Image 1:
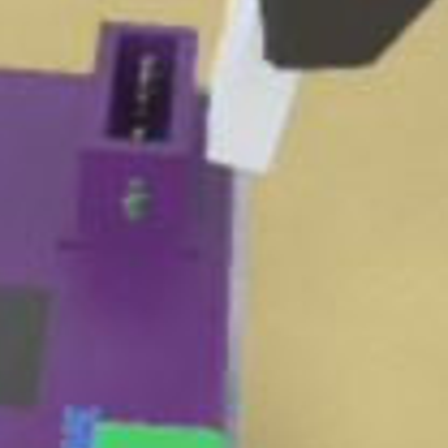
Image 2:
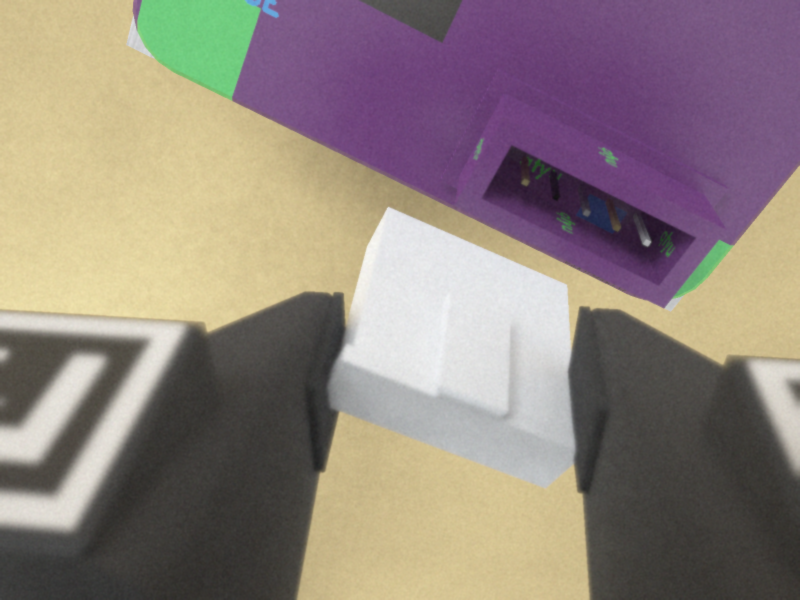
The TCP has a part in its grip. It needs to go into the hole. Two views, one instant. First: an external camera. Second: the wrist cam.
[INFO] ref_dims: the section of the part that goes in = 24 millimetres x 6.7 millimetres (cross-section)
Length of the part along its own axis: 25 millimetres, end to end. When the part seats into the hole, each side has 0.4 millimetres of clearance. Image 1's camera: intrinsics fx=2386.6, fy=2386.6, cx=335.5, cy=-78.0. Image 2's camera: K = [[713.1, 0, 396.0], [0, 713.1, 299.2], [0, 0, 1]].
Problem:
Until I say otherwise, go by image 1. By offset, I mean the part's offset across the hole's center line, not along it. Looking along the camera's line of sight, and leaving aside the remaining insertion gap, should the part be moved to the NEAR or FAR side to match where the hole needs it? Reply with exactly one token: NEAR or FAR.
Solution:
FAR
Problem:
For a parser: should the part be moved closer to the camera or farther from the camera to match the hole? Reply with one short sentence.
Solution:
It should be moved farther from the camera.
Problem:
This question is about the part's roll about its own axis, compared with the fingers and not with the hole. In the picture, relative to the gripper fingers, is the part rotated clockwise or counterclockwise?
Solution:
It's rotated clockwise.
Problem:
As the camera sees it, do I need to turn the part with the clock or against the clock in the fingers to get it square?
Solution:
against
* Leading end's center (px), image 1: (237, 120)
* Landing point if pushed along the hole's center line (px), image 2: (468, 255)
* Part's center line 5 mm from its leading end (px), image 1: (249, 81)
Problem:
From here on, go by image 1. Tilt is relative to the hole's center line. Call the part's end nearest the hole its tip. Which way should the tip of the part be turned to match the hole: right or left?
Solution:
Right
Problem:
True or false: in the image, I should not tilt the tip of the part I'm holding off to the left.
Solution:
True
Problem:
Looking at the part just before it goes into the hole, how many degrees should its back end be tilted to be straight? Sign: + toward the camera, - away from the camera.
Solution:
+5°
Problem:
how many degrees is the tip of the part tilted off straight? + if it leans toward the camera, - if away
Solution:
+5°
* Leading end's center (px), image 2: (467, 264)
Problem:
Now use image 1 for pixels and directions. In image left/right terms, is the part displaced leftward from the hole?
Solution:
No
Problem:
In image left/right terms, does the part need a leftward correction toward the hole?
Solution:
Yes
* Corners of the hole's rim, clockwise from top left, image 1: (118, 31), (178, 35), (169, 143), (103, 138)
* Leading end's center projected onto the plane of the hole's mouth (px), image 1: (235, 138)
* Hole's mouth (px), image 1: (142, 84)
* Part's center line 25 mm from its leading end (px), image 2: (450, 427)
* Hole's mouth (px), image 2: (587, 217)
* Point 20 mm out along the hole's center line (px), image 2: (606, 301)
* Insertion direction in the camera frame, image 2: [0.14, -0.50, 0.86]
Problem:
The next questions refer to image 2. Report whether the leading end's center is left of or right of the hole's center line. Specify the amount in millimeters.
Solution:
Left, 14.5 mm
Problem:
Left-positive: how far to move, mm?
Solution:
-14.5 mm
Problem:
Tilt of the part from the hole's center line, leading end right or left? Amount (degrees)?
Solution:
Right, 1°
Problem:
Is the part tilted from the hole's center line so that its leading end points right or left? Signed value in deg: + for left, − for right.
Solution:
-1
